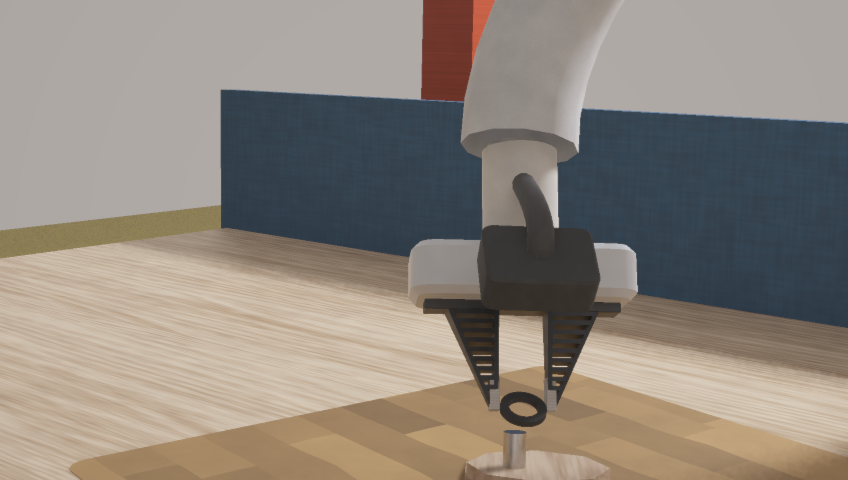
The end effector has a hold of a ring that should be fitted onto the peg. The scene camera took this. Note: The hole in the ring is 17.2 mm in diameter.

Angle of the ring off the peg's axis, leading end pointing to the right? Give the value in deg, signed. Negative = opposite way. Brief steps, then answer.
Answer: Leading end at (522,412)
10 mm back along its center line: (525,398)
If it were straight, that would be at (523,394)
The difference has a component of 2.1 px to the right
At about 1.76 px/mm, that's 2.1 / 1.76 = 1.2 mm
Its tail end leans asin(1.2 / 10) = 7° that way, so its leading end points to the left
Final answer: -7
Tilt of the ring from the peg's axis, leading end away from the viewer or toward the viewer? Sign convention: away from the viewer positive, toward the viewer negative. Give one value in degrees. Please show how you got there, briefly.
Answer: If it were straight, the ring would be seen about 80° from end-on
It's seen about 52° from end-on
Its tail end leans 80 - 52 = 28° toward the viewer, so its leading end points away from the viewer
Final answer: +28
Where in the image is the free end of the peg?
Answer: (515,431)
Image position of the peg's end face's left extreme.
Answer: (503,431)
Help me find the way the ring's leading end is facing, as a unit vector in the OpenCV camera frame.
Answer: [-0.11, 0.85, 0.51]
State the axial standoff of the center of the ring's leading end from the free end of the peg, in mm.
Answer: 13.9 mm
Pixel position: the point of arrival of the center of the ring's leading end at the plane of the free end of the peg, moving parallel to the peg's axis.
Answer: (521,436)
